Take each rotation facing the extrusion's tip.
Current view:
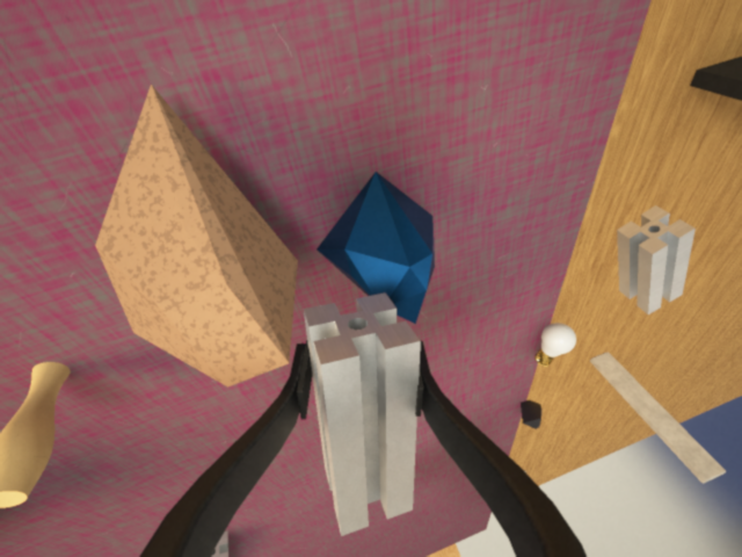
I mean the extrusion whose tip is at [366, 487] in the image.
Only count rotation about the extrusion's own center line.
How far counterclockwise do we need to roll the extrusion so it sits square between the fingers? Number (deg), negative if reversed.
16
